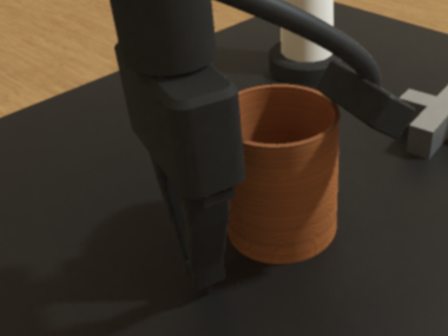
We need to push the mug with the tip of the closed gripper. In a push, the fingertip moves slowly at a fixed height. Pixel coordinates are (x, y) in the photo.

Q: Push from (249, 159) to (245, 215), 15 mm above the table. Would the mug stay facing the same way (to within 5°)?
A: No.
